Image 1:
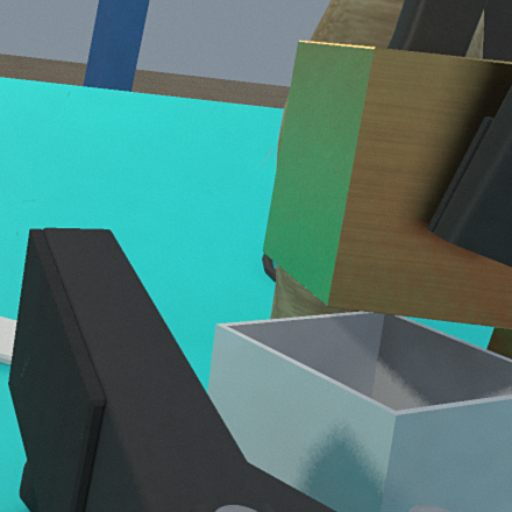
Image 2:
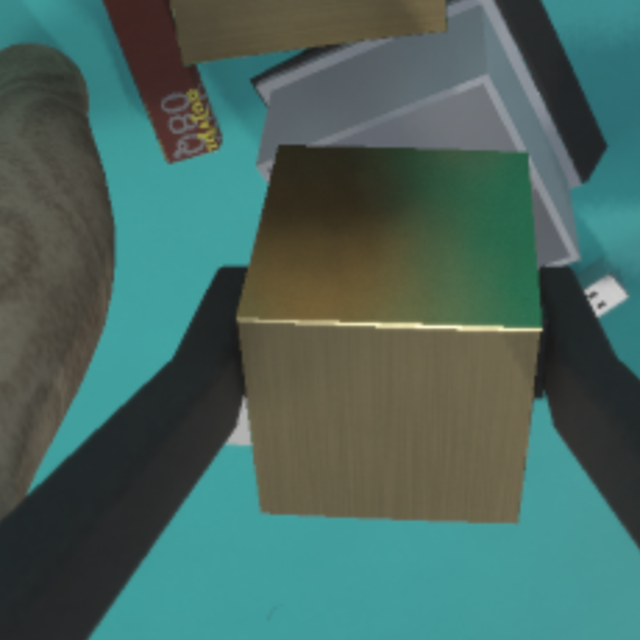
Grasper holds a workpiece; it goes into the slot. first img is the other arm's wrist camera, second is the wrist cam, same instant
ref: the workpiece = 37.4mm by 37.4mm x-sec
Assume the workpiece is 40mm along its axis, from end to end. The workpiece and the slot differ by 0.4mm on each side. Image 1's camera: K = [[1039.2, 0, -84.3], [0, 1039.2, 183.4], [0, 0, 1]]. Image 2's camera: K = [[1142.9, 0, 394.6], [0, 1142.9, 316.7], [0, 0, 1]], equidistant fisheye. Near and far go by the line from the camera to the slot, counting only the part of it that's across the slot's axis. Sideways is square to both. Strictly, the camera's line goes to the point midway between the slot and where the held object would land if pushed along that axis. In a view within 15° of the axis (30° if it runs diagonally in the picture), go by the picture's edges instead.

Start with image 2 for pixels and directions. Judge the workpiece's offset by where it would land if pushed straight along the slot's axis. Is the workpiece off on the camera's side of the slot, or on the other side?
the camera's side

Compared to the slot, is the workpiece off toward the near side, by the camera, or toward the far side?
Toward the near side, 2 mm.

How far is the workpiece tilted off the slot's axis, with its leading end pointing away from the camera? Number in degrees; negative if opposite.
2.6

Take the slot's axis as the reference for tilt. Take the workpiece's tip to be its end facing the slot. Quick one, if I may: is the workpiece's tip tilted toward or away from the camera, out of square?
Away

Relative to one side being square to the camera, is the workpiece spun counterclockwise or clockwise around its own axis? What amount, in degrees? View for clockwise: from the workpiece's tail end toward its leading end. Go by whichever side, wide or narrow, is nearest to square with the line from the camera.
counterclockwise, 3.0°

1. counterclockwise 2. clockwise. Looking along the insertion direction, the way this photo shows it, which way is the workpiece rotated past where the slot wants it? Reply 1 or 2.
2

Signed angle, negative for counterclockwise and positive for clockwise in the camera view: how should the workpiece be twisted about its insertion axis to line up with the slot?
-26.0°

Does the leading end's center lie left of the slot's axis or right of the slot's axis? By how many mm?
left, 3 mm

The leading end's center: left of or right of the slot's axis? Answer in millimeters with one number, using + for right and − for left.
-3

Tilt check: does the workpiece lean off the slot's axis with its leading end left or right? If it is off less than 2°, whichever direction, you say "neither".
neither

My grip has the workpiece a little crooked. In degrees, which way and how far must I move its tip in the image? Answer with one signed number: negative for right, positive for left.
1.6°

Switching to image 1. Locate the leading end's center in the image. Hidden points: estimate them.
(400, 290)

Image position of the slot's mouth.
(389, 354)

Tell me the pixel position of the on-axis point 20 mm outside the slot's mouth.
(407, 241)

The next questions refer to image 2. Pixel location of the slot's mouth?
(423, 213)

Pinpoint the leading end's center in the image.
(402, 246)

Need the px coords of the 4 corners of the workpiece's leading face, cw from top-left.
(278, 143), (528, 151), (511, 338), (291, 330)

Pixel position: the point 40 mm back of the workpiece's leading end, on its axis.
(388, 429)

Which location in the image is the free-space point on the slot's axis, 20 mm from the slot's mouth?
(422, 293)

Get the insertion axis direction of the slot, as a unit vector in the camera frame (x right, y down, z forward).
[0.02, -0.69, 0.73]

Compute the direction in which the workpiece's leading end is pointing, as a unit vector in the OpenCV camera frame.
[0.05, -0.65, 0.76]

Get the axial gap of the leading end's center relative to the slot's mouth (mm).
11 mm

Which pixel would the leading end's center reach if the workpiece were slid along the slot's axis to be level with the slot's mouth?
(403, 205)

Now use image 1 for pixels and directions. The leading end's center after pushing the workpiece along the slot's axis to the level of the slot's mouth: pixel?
(391, 348)

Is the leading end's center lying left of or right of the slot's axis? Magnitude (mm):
0 mm
